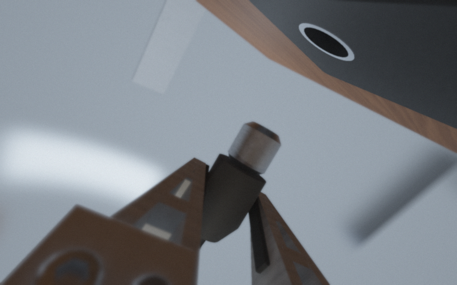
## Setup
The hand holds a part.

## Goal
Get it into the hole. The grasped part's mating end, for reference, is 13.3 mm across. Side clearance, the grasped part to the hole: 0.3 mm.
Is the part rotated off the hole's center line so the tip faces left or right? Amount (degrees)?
6° left
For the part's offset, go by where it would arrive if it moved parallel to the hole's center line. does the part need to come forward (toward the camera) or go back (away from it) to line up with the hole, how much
back, 1.7 mm
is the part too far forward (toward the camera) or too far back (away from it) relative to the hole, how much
too far forward, 1.7 mm
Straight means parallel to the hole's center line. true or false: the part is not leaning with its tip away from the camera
false
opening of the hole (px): [325, 42]
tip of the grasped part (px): [265, 128]
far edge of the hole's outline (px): [321, 48]
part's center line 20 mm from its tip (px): [232, 183]
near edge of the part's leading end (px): [266, 127]
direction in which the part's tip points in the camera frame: [0.50, -0.86, -0.07]
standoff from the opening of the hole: 28.3 mm
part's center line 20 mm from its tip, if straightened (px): [230, 176]
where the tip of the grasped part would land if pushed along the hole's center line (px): [328, 42]
